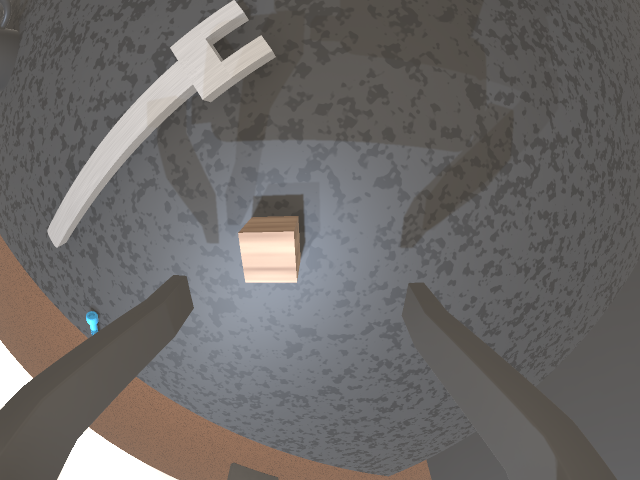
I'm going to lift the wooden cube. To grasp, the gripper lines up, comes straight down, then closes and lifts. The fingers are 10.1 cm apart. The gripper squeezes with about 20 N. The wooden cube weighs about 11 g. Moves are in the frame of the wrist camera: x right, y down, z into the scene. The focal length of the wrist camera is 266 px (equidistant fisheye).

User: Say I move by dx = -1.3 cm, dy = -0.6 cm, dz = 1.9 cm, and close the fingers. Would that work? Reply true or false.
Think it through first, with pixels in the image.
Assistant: Open fingertips: [186, 274] and [371, 281]
Their height above the table: 2.3 cm
Way in: clear.
The fingers overlap it by 0.4 cm from their tips.
Width at the pads: 2.6 cm
Once gripped, the pads press on it head-on.
Weight: about 11 g
Center of mass: [272, 247], 1.0 cm horizontally from the middle of where it's gripped
The pads can hold that.
Answer: true

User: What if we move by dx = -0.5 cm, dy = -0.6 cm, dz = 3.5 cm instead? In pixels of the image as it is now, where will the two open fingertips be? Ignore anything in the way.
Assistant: [208, 272] and [378, 277]
